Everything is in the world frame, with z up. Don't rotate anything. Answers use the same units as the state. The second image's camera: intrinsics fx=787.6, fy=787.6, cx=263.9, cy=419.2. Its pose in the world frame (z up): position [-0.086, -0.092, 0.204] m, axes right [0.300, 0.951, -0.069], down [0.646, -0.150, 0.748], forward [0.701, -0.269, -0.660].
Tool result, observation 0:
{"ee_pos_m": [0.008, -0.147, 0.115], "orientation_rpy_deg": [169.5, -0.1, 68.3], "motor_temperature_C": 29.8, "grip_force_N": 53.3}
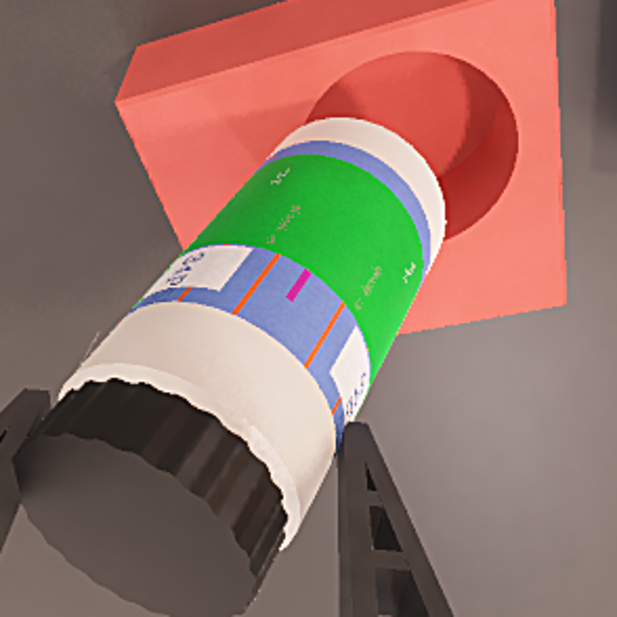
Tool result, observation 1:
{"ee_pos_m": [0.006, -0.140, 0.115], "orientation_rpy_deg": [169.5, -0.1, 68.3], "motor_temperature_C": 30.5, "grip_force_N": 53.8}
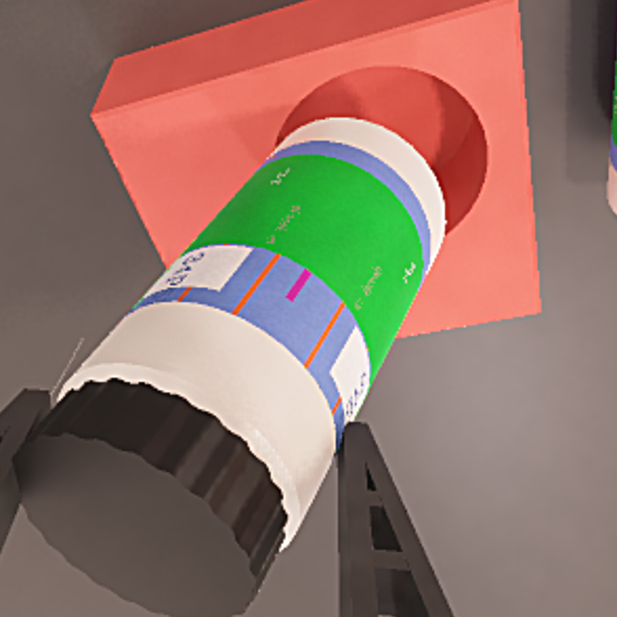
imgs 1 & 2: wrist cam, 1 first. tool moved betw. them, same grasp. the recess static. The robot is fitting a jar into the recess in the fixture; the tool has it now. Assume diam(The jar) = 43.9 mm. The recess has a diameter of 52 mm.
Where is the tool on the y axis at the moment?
-0.140 m
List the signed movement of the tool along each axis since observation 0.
[-0.002, 0.007, 0.000]
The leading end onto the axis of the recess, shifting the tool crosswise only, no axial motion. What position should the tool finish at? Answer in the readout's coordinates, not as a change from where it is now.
[0.008, -0.134, 0.115]
